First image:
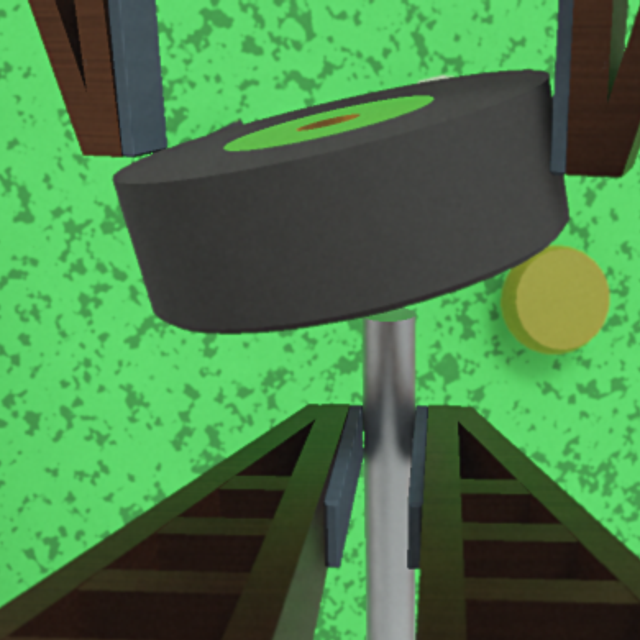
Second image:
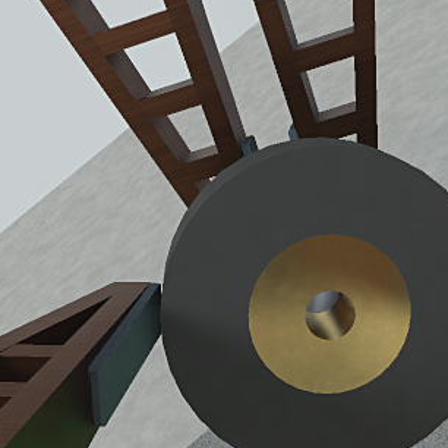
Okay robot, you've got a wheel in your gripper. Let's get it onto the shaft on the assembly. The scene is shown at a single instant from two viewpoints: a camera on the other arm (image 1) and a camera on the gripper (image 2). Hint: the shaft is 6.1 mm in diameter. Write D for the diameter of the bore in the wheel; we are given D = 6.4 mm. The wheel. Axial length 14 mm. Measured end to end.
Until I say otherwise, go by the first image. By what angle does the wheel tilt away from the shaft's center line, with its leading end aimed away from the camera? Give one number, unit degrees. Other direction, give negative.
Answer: 1
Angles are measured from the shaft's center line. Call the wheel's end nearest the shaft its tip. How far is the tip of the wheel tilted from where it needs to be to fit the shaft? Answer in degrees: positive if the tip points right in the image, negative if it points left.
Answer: +12°
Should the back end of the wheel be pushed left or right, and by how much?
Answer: Right, 12°
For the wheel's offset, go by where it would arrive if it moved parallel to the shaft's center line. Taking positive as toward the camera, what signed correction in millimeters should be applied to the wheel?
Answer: -8.3 mm
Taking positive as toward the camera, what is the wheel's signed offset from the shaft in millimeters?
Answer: +8.3 mm
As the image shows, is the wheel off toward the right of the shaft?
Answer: No
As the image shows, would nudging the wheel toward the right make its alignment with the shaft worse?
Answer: No
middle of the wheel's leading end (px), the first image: (359, 261)
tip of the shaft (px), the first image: (388, 314)
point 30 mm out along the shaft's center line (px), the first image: (387, 21)
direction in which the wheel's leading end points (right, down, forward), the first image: [0.22, 0.90, 0.38]
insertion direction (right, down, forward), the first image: [0.02, 0.93, 0.38]
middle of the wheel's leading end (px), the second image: (316, 290)
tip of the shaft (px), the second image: (320, 331)
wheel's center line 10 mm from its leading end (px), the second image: (326, 308)
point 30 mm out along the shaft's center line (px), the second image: (306, 418)
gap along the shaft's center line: 7.8 mm
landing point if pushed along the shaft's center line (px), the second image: (319, 274)
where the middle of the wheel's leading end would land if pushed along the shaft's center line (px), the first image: (360, 336)
